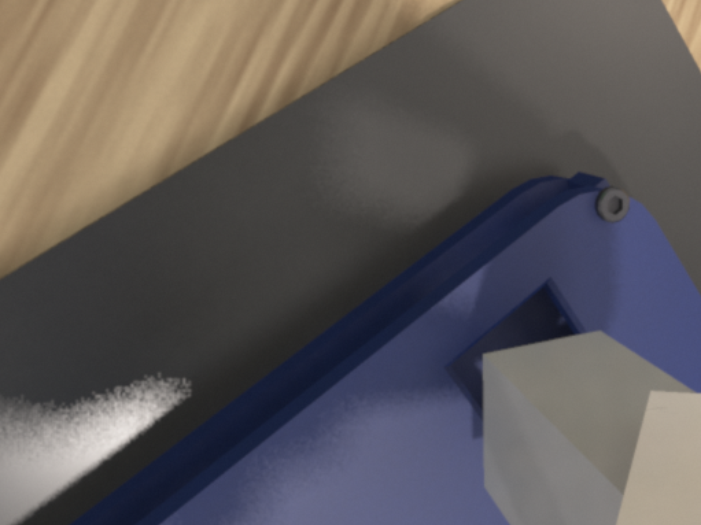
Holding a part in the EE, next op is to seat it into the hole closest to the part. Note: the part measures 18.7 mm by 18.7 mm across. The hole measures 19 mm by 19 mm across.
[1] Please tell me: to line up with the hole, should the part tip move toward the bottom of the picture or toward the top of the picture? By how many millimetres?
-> 2.1 mm up
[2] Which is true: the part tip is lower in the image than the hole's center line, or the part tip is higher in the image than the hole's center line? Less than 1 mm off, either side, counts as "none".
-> lower
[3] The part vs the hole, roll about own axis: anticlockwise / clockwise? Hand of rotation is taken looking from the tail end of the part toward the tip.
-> clockwise
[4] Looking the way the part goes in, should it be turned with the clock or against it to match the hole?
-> Against it
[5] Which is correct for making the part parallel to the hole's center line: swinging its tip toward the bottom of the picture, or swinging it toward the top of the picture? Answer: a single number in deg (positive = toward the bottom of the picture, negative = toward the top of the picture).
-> 0
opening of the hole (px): (532, 369)
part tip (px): (544, 405)
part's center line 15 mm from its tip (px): (586, 446)
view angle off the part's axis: 31°
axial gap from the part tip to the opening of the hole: 9.0 mm
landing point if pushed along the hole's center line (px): (523, 384)
